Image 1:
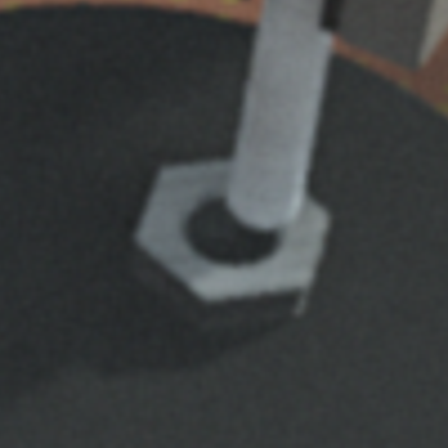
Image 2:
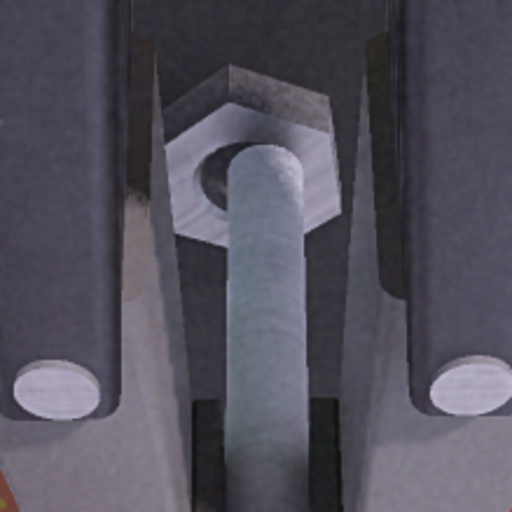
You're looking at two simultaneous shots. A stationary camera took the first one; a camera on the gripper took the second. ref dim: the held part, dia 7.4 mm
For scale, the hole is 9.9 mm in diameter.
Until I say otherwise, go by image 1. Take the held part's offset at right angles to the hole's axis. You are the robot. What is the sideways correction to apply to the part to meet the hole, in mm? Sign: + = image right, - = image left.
-2.7 mm
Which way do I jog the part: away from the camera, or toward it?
toward
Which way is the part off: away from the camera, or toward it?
away
